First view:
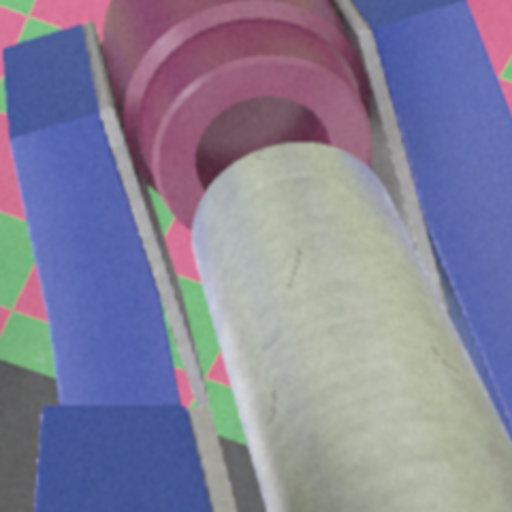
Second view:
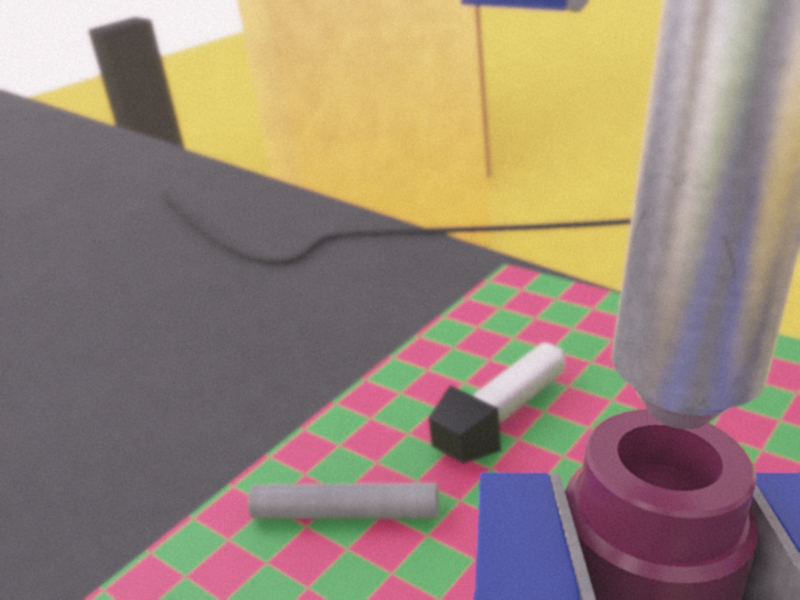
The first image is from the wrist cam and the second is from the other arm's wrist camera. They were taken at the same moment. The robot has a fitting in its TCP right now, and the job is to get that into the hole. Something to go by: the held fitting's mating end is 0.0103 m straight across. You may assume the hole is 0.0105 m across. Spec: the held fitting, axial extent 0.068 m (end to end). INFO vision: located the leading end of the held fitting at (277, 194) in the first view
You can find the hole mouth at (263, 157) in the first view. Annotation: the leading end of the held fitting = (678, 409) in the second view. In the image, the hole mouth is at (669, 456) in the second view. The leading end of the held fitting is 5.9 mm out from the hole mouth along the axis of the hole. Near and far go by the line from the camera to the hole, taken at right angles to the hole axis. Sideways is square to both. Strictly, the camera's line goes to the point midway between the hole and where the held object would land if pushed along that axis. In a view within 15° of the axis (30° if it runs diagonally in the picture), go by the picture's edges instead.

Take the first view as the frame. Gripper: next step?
It's lined up and straight, so push it straight in.

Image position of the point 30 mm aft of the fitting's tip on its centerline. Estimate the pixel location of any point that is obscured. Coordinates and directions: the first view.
(374, 443)

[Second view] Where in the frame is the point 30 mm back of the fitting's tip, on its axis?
(737, 114)

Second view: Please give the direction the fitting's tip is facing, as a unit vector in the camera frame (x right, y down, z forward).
[0.00, 0.87, 0.49]

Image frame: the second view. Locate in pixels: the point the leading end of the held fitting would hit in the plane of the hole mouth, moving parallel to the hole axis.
(669, 456)

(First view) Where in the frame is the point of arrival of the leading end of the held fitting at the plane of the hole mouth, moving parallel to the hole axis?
(263, 157)
